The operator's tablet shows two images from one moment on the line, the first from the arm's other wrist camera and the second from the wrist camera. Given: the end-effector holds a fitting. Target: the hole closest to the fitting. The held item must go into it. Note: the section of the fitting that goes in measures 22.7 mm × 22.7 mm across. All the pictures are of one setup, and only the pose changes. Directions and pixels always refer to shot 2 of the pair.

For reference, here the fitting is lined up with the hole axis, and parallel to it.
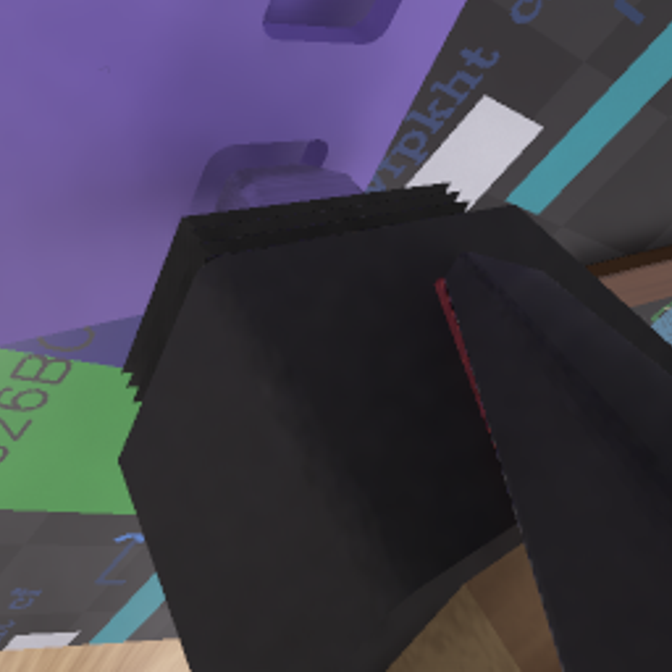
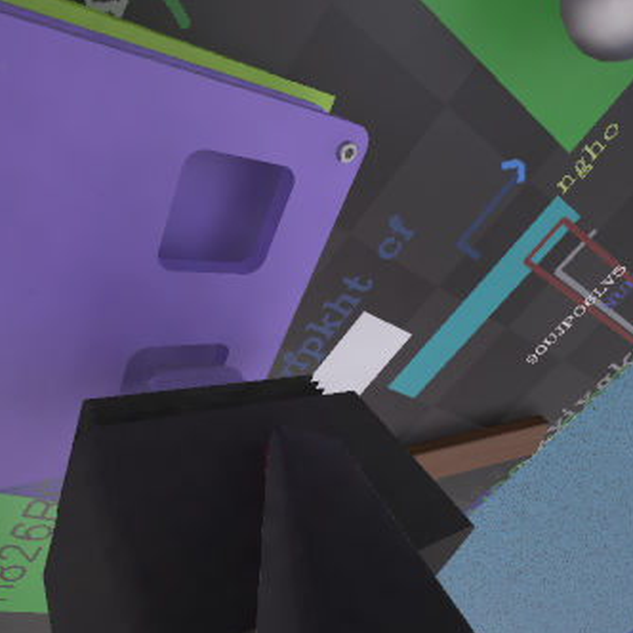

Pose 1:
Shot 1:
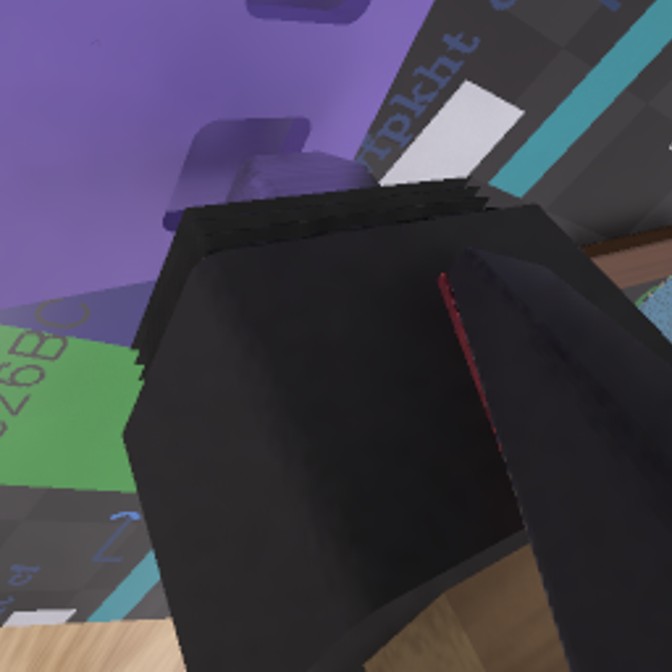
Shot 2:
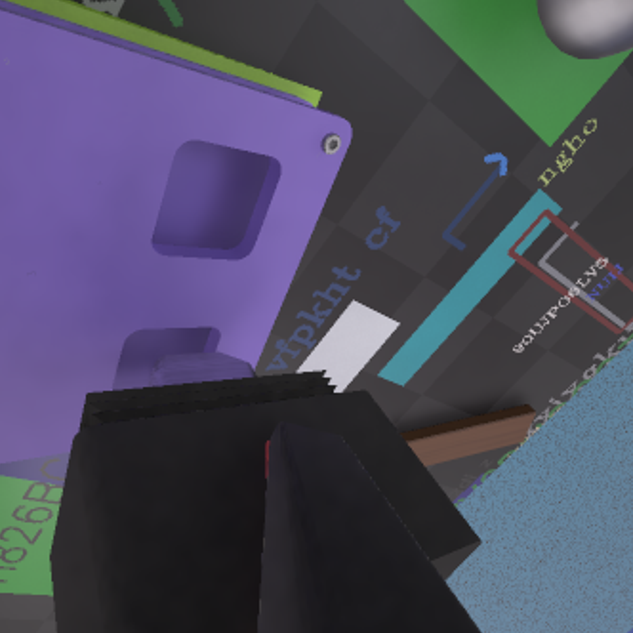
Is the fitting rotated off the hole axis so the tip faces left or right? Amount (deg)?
5° right
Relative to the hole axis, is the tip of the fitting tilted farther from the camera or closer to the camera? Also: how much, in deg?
1° closer
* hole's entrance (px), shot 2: (165,368)
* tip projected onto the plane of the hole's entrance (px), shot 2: (172,358)

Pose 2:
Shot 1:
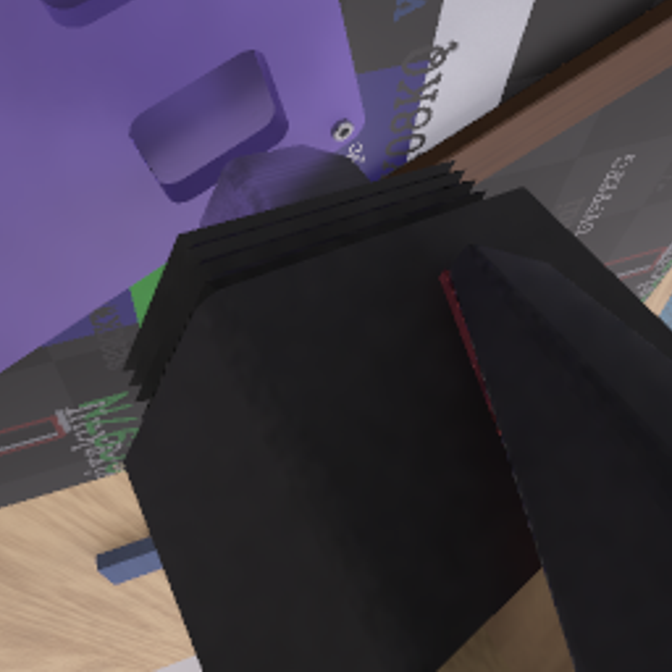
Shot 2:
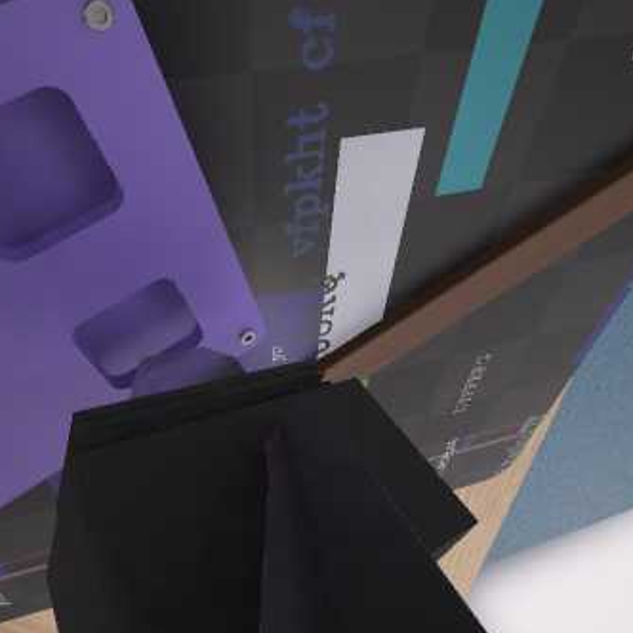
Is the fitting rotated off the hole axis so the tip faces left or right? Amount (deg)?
1° left
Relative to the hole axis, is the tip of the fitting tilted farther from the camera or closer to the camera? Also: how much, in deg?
7° closer
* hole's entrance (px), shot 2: (143,336)
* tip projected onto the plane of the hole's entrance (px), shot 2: (154,350)
